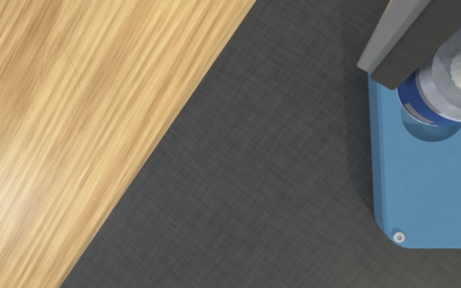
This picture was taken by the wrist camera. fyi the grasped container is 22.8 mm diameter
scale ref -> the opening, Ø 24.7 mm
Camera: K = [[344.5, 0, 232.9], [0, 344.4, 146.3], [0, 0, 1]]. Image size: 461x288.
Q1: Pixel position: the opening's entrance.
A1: (433, 111)

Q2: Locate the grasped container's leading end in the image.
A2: (437, 86)

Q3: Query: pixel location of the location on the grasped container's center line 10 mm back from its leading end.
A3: (452, 79)

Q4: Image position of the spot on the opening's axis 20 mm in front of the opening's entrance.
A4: (455, 108)

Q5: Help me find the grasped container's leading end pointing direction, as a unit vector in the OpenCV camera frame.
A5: [0.18, -0.01, 0.98]

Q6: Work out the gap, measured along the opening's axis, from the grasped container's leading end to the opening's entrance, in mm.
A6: 46 mm

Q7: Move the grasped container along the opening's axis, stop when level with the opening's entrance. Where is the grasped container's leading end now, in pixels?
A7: (391, 100)

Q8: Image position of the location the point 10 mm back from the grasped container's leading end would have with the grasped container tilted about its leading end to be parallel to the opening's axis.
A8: (453, 80)

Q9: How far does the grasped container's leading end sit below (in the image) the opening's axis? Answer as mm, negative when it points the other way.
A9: -8

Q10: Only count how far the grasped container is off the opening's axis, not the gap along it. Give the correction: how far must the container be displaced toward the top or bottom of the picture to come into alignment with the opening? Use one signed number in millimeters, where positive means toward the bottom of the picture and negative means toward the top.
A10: +8 mm

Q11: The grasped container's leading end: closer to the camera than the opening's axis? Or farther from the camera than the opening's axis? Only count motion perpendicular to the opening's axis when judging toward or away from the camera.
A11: Closer

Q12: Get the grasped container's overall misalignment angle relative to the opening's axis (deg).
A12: 2 degrees
